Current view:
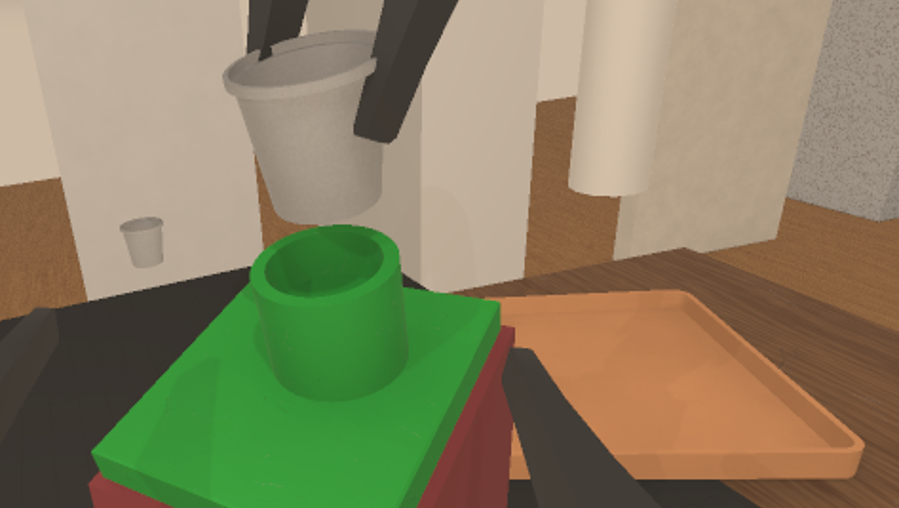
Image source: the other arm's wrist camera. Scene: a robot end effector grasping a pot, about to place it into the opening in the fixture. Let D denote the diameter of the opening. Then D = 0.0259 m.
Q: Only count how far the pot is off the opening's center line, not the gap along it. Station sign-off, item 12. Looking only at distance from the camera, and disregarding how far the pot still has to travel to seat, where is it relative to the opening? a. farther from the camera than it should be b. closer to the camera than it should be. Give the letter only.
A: a
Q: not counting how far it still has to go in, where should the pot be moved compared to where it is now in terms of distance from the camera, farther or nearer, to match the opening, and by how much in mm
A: nearer, 7.5 mm
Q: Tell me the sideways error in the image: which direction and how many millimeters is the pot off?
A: Right, 3.1 mm
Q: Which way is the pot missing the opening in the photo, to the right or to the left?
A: It's missing it to the right.
